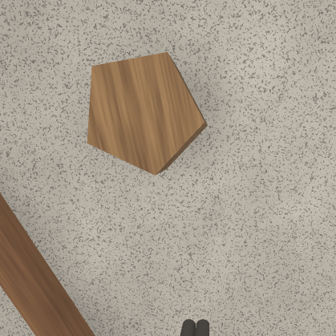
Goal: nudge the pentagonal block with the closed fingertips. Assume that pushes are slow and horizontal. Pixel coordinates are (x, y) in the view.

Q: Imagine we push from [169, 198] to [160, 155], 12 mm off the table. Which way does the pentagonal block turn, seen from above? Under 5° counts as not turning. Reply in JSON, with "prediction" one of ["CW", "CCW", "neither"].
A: {"prediction": "neither"}
